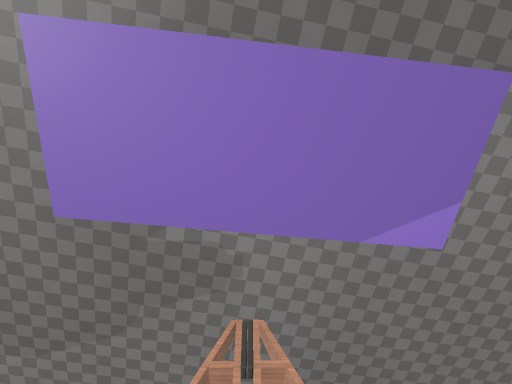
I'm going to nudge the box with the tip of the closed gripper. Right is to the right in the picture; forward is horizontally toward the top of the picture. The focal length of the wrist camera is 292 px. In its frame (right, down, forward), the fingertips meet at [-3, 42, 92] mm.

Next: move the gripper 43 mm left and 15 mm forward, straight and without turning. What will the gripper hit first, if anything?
Nothing
